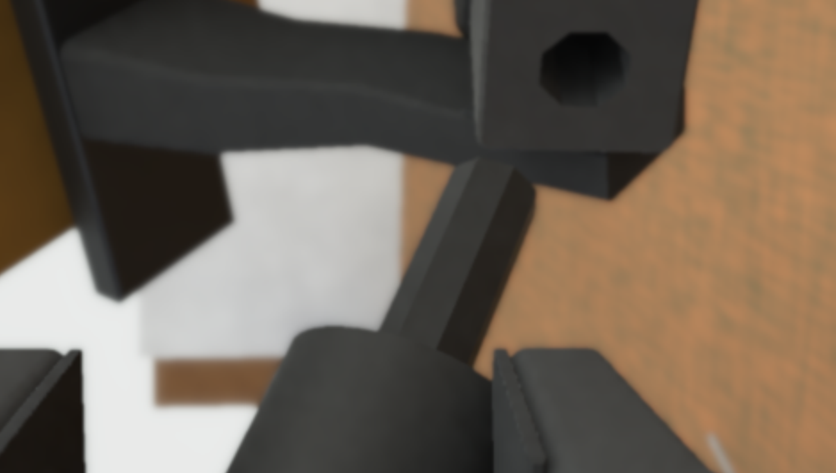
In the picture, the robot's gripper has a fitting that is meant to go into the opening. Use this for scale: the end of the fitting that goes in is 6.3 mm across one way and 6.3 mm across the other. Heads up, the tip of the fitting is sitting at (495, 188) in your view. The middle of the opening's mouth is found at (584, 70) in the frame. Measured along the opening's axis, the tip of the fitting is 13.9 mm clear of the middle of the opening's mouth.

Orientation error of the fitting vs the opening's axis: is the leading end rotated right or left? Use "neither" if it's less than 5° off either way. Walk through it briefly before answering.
Leading end at (495, 188)
20 mm back along its center line: (393, 423)
If it were straight, that would be at (510, 394)
The difference has a component of 124.8 px left
At about 16.26 px/mm, that's 124.8 / 16.26 = 7.7 mm
Its tail end leans asin(7.7 / 20) = 23° that way, so its leading end points right
So: Right

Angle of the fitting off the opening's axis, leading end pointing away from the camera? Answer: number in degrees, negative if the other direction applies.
-11

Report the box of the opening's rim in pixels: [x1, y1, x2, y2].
[539, 31, 630, 107]

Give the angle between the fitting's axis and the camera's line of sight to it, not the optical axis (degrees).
54°

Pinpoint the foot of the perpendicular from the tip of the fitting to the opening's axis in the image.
(603, 176)

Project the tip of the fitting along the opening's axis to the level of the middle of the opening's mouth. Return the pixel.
(488, 81)
